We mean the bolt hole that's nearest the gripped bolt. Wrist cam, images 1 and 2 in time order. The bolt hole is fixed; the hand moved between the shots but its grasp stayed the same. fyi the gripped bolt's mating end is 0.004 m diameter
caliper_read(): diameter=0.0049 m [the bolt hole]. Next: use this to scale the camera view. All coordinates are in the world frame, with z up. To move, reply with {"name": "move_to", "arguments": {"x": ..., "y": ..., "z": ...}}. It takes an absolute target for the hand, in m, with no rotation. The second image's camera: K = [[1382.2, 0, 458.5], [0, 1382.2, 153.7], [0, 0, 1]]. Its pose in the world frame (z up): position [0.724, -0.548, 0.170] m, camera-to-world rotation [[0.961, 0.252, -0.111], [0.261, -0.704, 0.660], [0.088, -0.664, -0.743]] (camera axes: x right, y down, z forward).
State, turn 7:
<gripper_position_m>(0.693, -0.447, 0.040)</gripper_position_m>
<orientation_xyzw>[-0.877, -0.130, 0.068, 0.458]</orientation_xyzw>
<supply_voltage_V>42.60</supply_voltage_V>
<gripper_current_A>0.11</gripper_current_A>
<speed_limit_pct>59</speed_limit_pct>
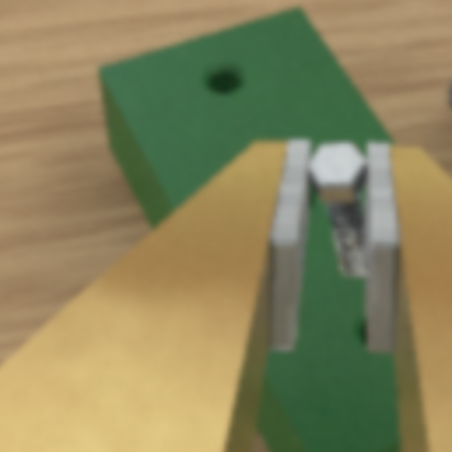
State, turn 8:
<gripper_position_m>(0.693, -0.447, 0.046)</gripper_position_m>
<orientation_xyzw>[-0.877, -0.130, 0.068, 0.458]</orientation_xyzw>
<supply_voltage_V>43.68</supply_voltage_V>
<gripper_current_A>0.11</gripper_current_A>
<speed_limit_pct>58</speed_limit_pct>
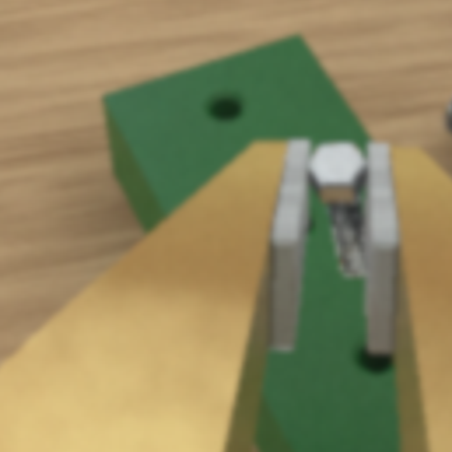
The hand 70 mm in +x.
{"name": "move_to", "arguments": {"x": 0.763, "y": -0.447, "z": 0.046}}
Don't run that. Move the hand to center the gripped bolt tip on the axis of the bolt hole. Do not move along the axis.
{"name": "move_to", "arguments": {"x": 0.696, "y": -0.446, "z": 0.046}}
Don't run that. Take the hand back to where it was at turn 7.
{"name": "move_to", "arguments": {"x": 0.693, "y": -0.447, "z": 0.040}}
